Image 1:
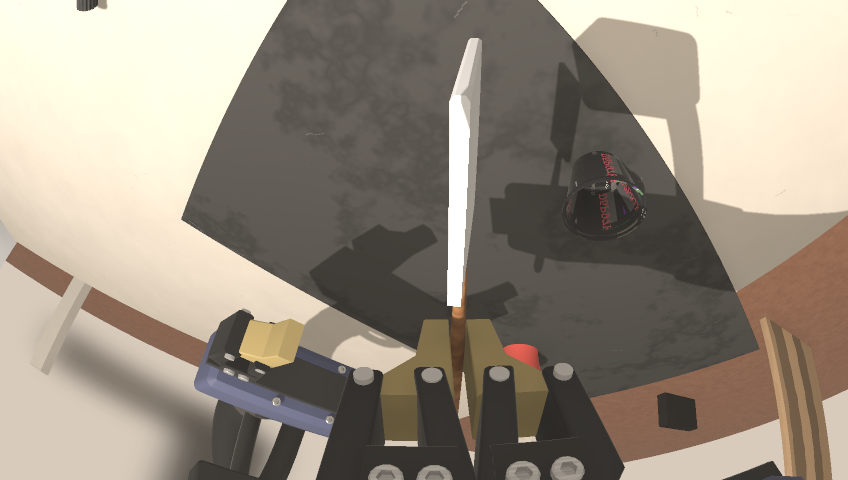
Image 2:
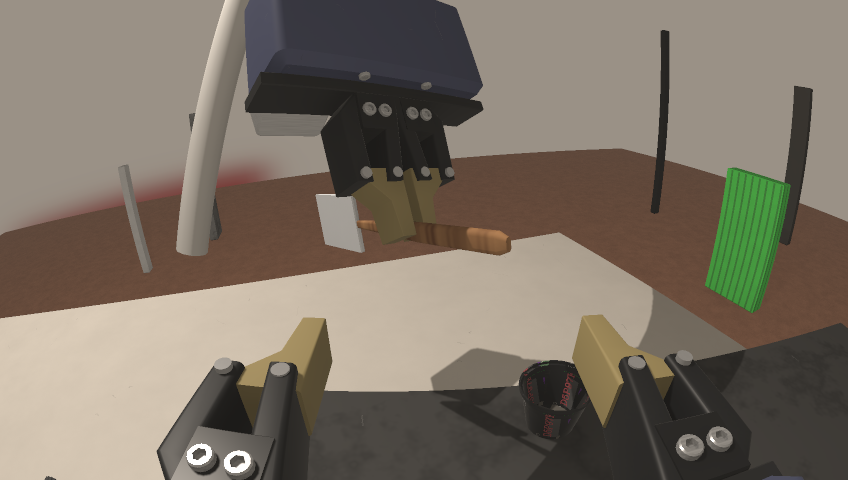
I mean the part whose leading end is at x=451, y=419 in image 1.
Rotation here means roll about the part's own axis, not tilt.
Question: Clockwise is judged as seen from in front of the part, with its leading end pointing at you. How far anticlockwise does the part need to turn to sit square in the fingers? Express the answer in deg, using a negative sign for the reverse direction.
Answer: -10
